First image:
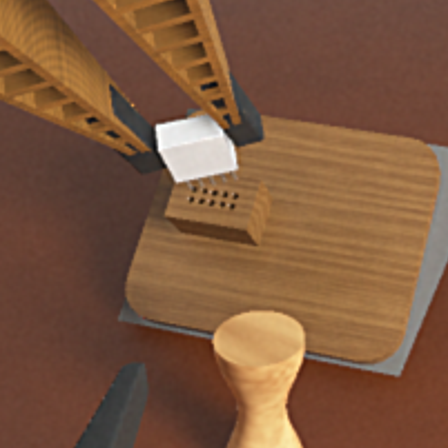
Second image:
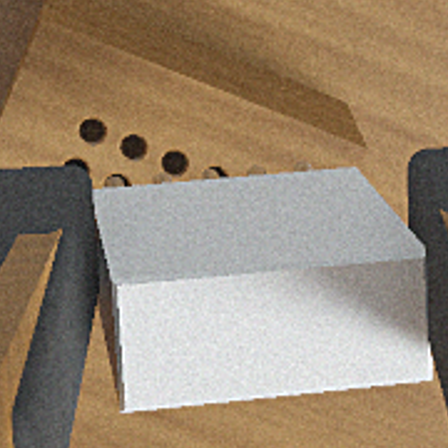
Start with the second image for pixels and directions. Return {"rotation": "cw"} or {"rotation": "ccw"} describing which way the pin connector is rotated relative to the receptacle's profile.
{"rotation": "ccw"}
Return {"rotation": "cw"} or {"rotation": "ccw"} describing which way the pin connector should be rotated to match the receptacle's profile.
{"rotation": "cw"}
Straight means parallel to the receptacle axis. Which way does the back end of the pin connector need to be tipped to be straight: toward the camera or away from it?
The back end needs to be tipped away from the camera.
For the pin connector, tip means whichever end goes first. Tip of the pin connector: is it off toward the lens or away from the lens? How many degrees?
Away from the lens, 2°
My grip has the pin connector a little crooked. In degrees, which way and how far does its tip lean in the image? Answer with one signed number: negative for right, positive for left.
5°
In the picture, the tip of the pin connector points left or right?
left
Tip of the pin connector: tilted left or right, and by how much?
Left by 5°
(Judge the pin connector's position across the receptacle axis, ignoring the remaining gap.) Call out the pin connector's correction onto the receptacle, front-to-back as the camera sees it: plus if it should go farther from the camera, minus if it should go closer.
+1.4 mm
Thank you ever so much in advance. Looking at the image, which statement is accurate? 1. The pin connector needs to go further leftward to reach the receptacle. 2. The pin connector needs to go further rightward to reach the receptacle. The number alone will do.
1
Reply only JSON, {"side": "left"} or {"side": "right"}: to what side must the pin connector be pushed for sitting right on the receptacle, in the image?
{"side": "left"}
